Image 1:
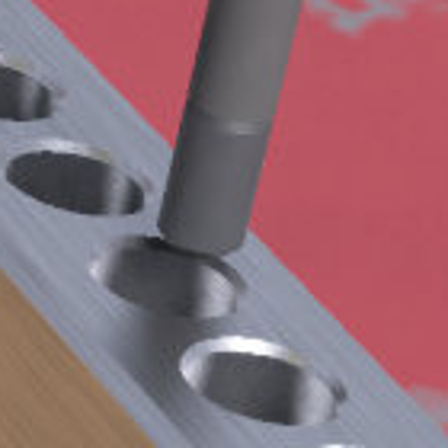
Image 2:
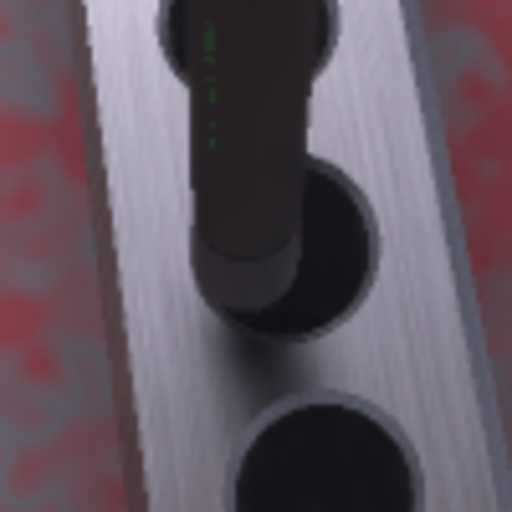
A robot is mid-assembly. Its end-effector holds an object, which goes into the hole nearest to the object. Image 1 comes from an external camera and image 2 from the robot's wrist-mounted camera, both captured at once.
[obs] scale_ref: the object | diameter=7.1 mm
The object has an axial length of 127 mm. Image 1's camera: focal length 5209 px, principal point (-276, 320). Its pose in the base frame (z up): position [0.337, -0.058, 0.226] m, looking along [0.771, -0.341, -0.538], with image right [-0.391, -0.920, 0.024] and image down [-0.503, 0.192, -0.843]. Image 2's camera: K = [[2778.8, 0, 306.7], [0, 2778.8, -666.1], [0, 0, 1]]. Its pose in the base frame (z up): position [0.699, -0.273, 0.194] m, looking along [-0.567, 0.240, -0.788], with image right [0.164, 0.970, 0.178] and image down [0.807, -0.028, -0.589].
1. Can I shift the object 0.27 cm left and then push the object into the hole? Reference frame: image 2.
No. That move goes the wrong way. Shift the object 0.27 cm right. Then guide it straight in.
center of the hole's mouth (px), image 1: (167, 276)
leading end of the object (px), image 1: (198, 242)
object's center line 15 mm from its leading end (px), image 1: (238, 74)
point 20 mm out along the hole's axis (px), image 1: (226, 51)
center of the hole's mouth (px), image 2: (284, 245)
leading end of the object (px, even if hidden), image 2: (245, 261)
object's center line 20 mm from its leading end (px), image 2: (247, 162)
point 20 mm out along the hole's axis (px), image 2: (282, 146)
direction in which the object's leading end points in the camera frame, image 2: [-0.03, 0.58, 0.82]
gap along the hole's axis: 0.22 cm
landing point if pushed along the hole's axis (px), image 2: (245, 271)
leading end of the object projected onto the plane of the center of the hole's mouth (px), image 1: (191, 267)
